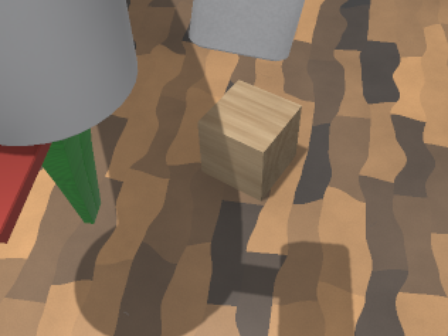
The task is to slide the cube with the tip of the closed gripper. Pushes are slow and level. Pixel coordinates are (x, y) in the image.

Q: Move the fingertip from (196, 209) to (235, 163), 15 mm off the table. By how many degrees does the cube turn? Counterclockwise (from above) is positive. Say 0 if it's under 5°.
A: 0
